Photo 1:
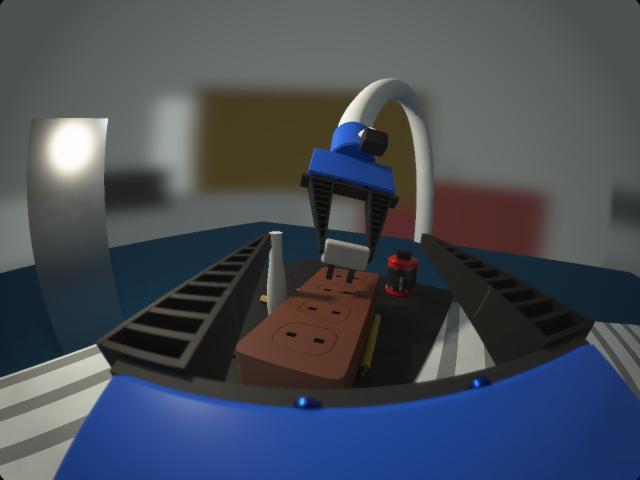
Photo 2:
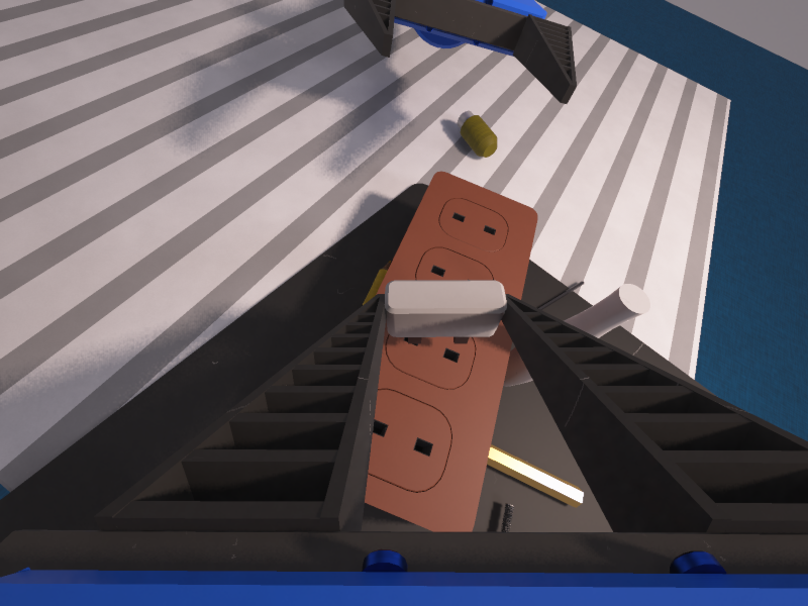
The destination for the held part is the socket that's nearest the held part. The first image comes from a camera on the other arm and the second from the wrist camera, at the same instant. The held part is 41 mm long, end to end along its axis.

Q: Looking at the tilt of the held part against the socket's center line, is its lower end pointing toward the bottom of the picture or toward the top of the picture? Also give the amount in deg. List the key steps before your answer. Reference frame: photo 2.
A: Lower end at x=437, y=340
30 mm back along its center line: x=442, y=309
If it were straight, that would be at x=457, y=313
The difference has a component of 4.2 px toward the top of the picture
At about 2.22 px/mm, that's 4.2 / 2.22 = 1.9 mm
Its top leans asin(1.9 / 30) = 4° that way, so its lower end points toward the bottom of the picture
=> Down, 4°
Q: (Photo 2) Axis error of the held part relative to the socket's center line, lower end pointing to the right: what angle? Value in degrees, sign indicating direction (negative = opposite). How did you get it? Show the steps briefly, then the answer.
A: Lower end at x=437, y=340
30 mm back along its center line: x=442, y=309
If it were straight, that would be at x=457, y=313
The difference has a component of 13.8 px to the left
At about 2.37 px/mm, that's 13.8 / 2.37 = 5.8 mm
Its top leans asin(5.8 / 30) = 11° that way, so its lower end points to the right
=> 11
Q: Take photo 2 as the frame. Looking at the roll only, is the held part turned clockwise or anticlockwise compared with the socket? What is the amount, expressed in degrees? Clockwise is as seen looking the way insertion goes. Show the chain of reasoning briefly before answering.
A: Across its lower end, its midline runs from x=407, y=340 to x=466, y=340
Matched to the socket, that would run from x=409, y=331 to x=465, y=349
So it's rolled about 20° anticlockwise
=> Anticlockwise, 20°
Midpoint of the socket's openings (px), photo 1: x=337, y=291
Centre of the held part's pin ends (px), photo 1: x=338, y=280
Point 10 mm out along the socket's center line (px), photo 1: x=338, y=282
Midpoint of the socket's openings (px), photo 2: x=431, y=347
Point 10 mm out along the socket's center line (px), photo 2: x=437, y=340
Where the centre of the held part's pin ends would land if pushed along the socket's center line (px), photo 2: x=431, y=348
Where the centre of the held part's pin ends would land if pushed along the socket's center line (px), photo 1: x=338, y=291
